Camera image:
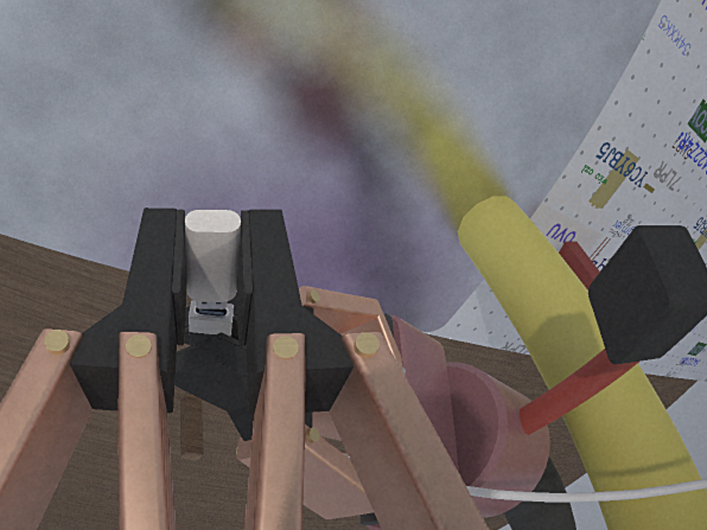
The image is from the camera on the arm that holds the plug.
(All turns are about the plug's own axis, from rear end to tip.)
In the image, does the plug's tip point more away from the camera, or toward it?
Away

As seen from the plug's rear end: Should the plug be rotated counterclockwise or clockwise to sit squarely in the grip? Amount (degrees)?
0°
